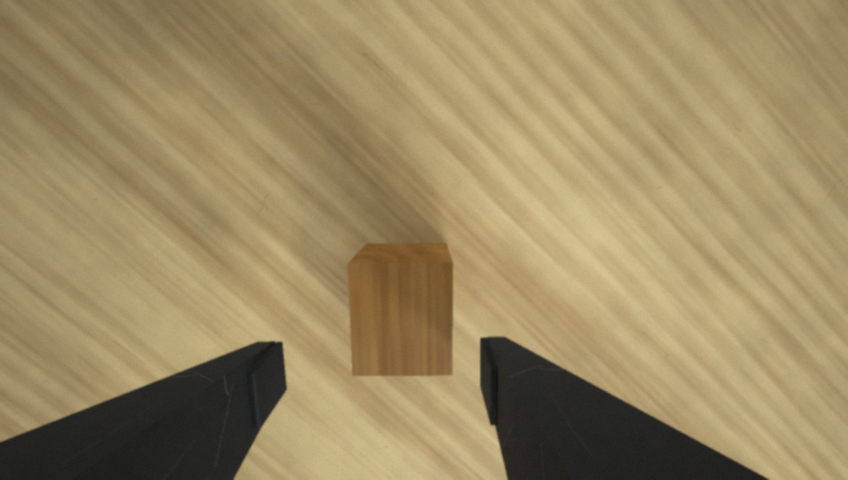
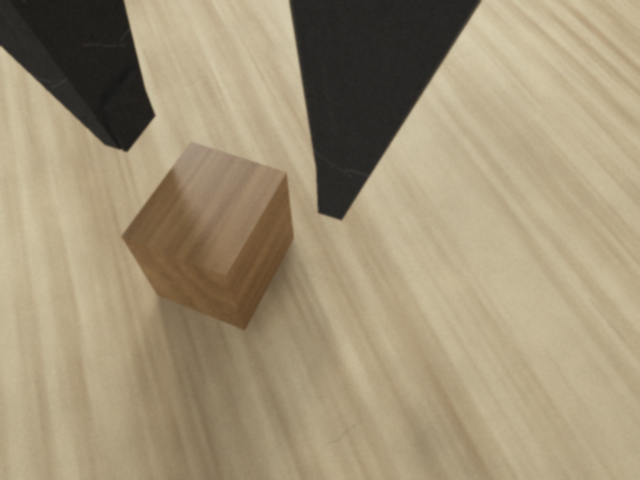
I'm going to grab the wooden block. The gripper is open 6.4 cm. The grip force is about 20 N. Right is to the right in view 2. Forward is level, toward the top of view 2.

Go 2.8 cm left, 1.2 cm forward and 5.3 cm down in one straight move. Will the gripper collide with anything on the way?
Yes.
